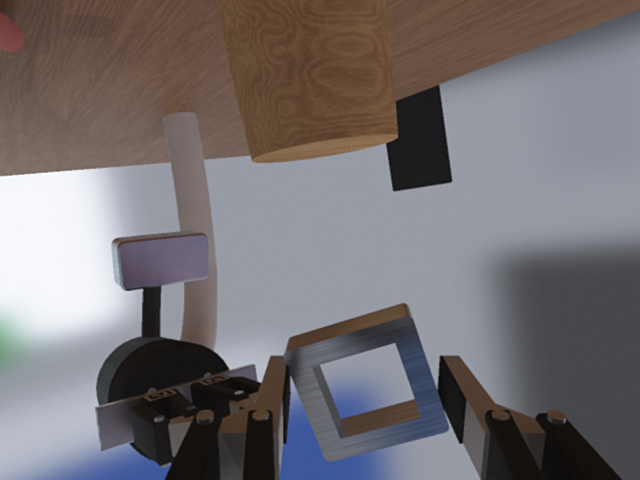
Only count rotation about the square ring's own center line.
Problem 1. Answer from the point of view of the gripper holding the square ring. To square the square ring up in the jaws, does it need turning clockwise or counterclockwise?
clockwise
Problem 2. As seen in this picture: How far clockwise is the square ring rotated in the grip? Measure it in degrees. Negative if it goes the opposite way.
-20.0
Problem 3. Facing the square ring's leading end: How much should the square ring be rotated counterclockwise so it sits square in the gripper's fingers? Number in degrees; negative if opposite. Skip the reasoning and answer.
20.0
